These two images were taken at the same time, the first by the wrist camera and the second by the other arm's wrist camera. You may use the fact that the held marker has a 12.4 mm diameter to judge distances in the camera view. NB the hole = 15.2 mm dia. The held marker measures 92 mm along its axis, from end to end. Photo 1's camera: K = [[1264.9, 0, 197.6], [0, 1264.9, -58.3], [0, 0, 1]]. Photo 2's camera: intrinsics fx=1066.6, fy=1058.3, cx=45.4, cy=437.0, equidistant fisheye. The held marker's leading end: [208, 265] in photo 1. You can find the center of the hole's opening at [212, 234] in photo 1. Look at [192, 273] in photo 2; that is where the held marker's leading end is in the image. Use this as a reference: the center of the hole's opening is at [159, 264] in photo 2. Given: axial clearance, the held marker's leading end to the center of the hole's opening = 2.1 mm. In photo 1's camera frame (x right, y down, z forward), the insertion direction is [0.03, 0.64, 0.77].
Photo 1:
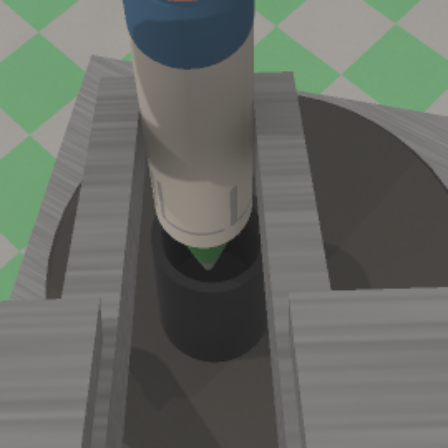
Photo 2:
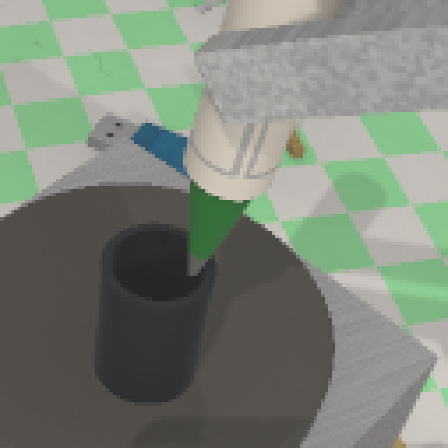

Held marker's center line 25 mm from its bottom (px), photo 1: [203, 198]
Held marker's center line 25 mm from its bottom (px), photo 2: [230, 162]
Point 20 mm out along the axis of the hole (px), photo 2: [171, 171]
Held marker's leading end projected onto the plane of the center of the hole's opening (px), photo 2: [190, 282]
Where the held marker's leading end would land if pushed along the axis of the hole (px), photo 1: [208, 272]

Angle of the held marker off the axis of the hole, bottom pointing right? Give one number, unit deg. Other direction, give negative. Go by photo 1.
+1

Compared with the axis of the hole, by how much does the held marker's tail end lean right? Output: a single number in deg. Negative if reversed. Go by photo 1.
-1

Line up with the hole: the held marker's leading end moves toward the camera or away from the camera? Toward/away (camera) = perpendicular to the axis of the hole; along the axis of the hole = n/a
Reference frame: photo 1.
Away

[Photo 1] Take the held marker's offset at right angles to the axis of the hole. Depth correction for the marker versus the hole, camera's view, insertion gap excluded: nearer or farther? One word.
farther

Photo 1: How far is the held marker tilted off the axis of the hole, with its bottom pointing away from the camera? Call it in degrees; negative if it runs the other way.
+6
